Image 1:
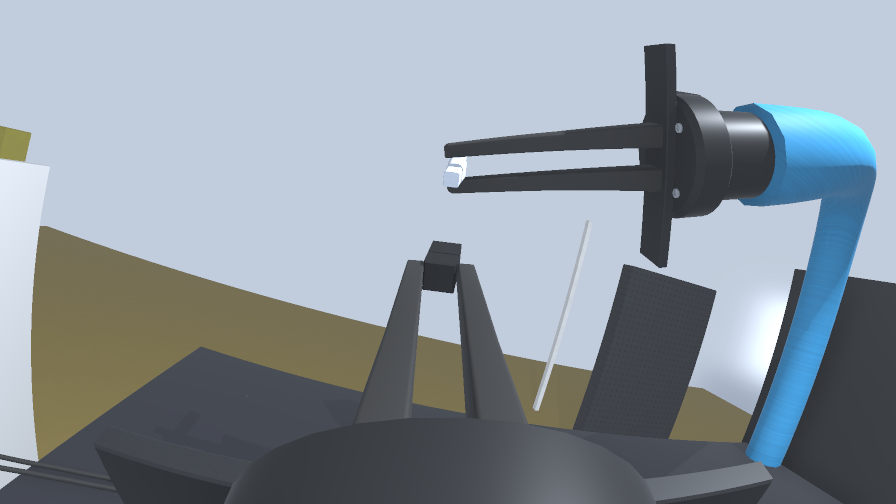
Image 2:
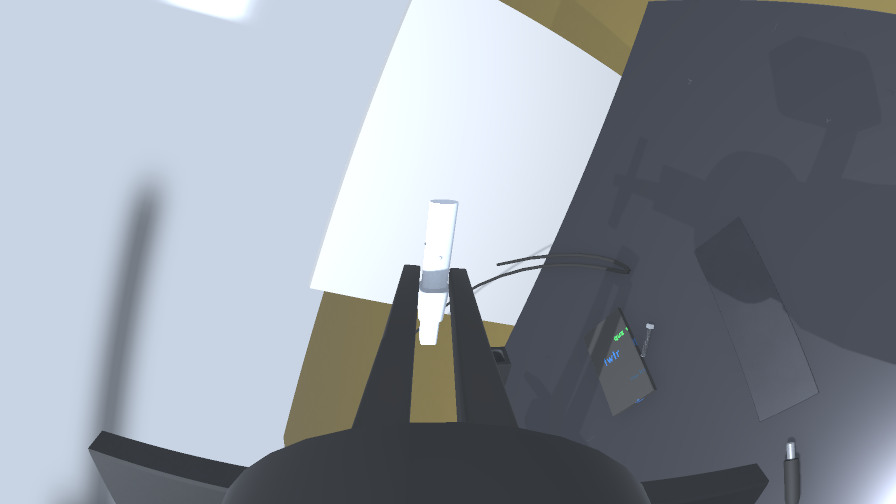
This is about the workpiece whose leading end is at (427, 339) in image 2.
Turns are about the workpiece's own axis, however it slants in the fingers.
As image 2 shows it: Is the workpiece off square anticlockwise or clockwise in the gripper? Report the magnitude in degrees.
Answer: Anticlockwise, 10°
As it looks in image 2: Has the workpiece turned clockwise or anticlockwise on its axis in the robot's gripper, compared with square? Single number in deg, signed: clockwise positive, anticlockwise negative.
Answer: -10
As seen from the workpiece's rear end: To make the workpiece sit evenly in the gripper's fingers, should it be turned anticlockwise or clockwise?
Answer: Clockwise
